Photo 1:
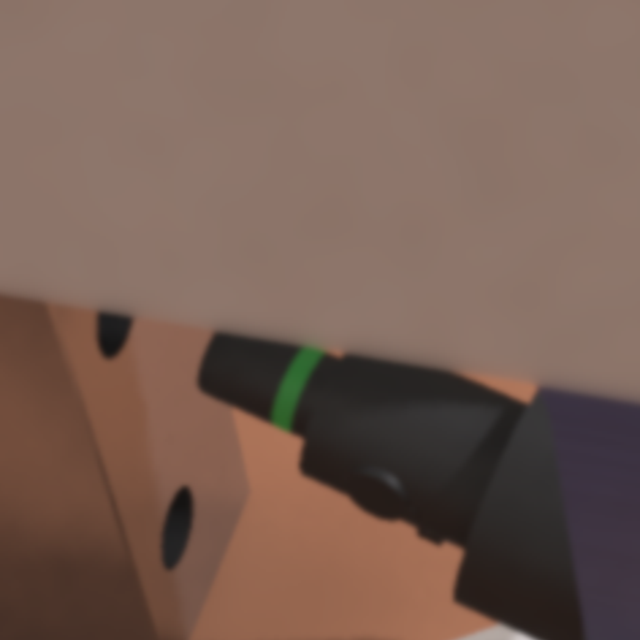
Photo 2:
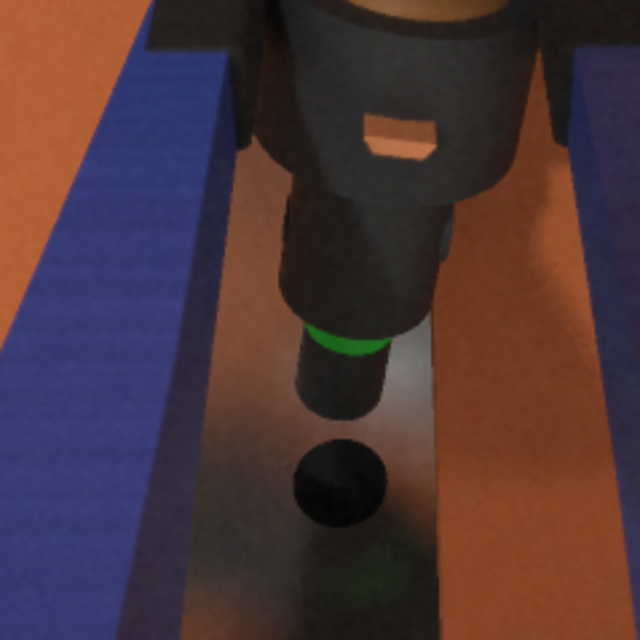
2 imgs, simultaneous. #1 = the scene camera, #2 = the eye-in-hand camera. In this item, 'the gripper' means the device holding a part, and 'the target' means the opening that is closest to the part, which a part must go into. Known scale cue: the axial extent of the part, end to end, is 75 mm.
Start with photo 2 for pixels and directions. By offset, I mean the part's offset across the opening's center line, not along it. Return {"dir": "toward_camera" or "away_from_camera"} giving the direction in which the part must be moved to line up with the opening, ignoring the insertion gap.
{"dir": "toward_camera"}

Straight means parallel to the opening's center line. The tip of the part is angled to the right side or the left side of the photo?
It is angled to the left side.

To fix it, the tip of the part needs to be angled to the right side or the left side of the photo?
It needs to be angled to the right side.

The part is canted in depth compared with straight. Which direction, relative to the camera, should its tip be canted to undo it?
Away from the camera

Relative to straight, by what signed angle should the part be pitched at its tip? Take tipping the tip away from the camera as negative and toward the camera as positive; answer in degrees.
-10°

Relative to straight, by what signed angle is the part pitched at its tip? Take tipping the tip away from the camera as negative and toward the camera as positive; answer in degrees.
+10°
